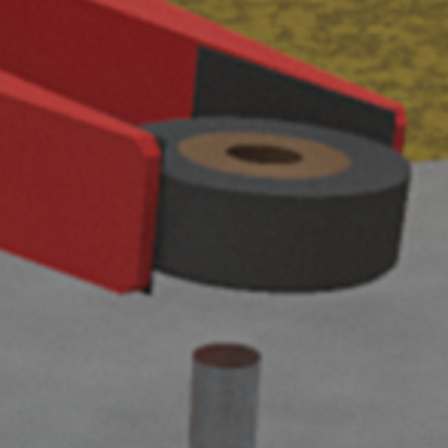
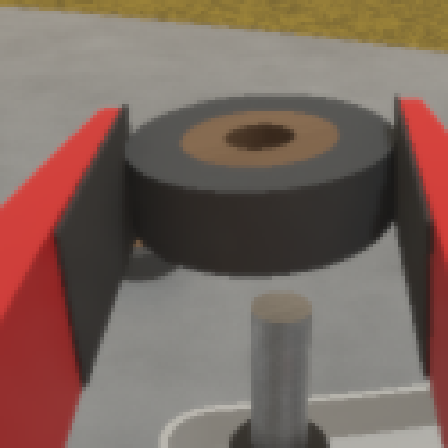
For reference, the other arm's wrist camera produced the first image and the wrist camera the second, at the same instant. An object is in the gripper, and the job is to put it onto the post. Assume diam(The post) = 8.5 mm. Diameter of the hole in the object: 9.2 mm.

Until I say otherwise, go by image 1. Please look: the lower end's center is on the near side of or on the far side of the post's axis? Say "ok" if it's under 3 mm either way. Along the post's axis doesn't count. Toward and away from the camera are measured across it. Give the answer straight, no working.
ok
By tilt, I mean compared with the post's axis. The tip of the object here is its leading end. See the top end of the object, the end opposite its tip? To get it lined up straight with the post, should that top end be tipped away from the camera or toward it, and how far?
Toward the camera, 3.0 degrees.
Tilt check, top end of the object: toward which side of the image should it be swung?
Left
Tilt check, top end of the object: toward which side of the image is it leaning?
Right
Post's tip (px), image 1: (226, 355)
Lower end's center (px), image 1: (253, 249)
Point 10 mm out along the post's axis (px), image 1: (231, 276)
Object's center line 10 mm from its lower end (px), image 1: (262, 165)
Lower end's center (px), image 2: (264, 216)
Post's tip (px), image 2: (281, 306)
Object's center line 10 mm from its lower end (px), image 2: (260, 145)
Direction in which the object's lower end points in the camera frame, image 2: [-0.01, 0.92, 0.40]
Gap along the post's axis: 13.1 mm
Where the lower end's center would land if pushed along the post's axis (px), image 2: (263, 303)
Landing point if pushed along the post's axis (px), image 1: (247, 353)
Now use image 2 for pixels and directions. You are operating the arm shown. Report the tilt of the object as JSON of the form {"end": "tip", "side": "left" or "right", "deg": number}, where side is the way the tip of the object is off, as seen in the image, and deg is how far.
{"end": "tip", "side": "right", "deg": 4.3}
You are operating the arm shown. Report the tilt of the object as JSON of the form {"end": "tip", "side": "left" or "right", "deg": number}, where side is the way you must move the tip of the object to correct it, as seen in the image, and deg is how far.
{"end": "tip", "side": "left", "deg": 4.3}
